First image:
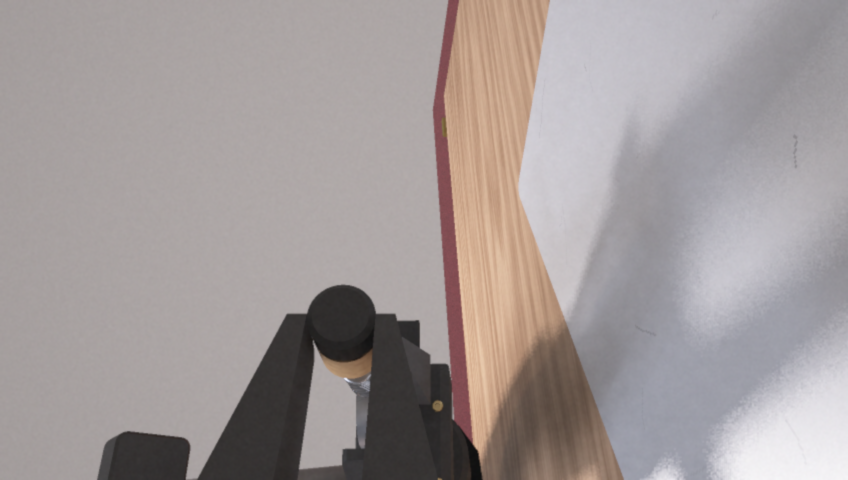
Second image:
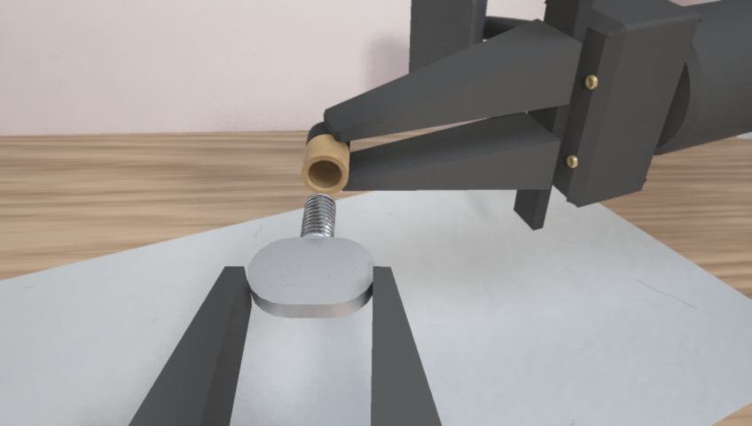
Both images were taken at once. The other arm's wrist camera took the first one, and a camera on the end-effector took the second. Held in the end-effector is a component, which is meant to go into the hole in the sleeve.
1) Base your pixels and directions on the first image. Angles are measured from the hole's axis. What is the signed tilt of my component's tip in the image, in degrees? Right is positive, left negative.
-5°
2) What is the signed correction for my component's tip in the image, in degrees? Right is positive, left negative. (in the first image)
5°
